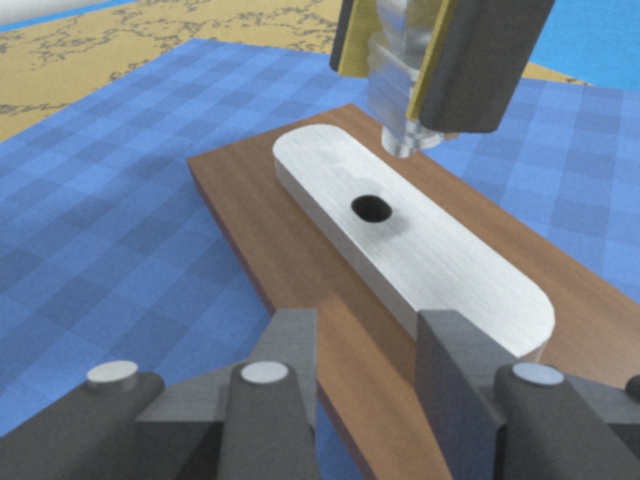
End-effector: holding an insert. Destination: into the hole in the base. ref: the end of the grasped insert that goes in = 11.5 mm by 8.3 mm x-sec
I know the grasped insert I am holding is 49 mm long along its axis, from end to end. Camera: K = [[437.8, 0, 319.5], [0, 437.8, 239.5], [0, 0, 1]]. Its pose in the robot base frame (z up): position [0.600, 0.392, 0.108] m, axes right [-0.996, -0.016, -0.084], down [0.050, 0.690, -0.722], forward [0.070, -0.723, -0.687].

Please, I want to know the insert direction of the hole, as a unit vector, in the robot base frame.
[0.00, 0.00, -1.00]

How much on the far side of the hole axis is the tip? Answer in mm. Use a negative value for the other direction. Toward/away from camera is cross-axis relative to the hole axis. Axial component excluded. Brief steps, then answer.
Tip at (398, 146), hole at (371, 208)
Gap along the axis ≈ 12.4 mm
Pushed straight in, it lands at (397, 181)
Its miss has a component of 26.6 px farther from the camera
Scale that way ≈ 2.07 px/mm
Offset = 26.6 / 2.07 = 12.9 mm
Answer: 12.9

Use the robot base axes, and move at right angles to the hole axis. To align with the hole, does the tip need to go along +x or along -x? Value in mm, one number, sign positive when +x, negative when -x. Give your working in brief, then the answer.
Move right ≈ -7.5 mm, along [-0.99, 0.10, 0.00]
Move farther from the camera ≈ -12.8 mm, along [-0.10, -0.99, 0.00]
x: -7.5 × -0.99 + -12.8 × -0.1 = 8.7 mm
Answer: 8.7

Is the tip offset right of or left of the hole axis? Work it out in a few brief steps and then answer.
Tip at (398, 146), hole at (371, 208)
Gap along the axis ≈ 12.4 mm
Pushed straight in, it lands at (397, 181)
Its miss has a component of 25.3 px right
Scale that way ≈ 3.39 px/mm
Offset = 25.3 / 3.39 = 7.5 mm
Answer: right

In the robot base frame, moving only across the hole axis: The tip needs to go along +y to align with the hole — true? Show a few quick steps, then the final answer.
Move right ≈ -7.5 mm, along [-0.99, 0.10, 0.00]
Move farther from the camera ≈ -12.8 mm, along [-0.10, -0.99, 0.00]
y: -7.5 × 0.1 + -12.8 × -0.99 = 11.9 mm
Answer: yes

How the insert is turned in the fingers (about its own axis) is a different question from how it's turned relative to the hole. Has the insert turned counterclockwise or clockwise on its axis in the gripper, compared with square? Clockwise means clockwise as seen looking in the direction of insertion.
clockwise

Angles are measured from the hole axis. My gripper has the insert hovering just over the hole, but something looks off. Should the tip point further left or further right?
Further right.

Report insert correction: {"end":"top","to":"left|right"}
{"end":"top","to":"left"}

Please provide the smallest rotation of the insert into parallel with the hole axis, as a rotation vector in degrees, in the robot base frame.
[2, 2, 0]

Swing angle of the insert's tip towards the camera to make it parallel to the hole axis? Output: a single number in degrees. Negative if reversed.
1

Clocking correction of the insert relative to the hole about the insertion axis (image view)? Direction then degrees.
CCW 7 deg

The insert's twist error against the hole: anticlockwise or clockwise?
The twist error is clockwise.
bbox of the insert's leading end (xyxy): [382, 136, 415, 157]
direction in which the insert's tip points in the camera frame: [0.04, 0.70, 0.71]
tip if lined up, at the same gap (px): (371, 172)
